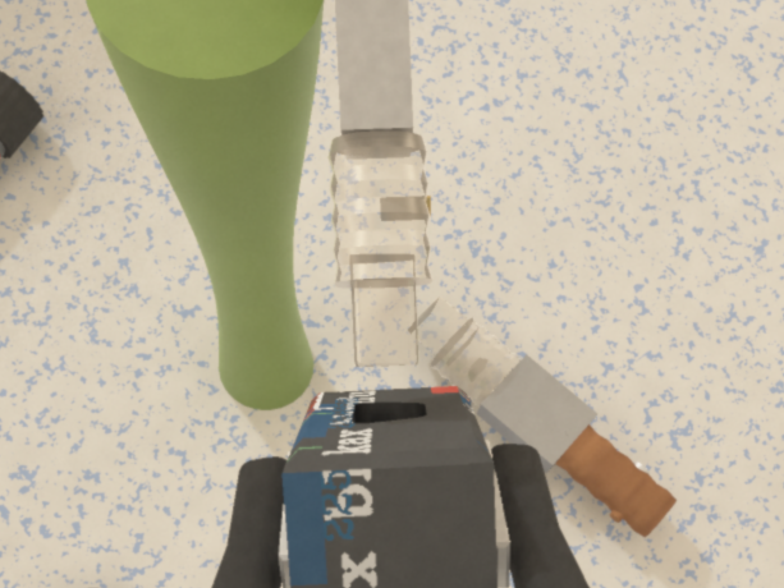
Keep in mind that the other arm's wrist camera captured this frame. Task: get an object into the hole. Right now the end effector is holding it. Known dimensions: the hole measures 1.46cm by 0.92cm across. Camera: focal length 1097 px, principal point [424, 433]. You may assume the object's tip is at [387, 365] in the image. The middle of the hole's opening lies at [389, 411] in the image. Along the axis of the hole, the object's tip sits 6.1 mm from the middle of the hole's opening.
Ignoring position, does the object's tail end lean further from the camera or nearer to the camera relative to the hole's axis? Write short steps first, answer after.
If it were straight, the object would be seen about 82° from end-on
It's seen about 90° from end-on
Its tail end leans 90 - 82 = 8° further from the camera, so its tip points nearer to the camera
Final answer: Further

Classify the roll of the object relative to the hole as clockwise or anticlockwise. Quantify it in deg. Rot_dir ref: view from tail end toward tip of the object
Anticlockwise, 1 degree

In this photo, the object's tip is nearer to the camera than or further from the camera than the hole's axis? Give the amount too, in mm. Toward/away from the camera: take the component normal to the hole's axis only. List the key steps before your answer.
Tip at [387, 365], hole at [389, 411]
Gap along the axis ≈ 6.1 mm
Pushed straight in, it lands at [389, 414]
Its miss has a component of 3.6 px nearer to the camera
Scale that way ≈ 1.51 px/mm
Offset = 3.6 / 1.51 = 2.4 mm
Final answer: Nearer, 2.4 mm

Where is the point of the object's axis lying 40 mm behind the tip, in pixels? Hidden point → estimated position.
[372, 31]

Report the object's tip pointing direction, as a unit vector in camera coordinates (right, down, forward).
[0.04, 1.00, 0.07]
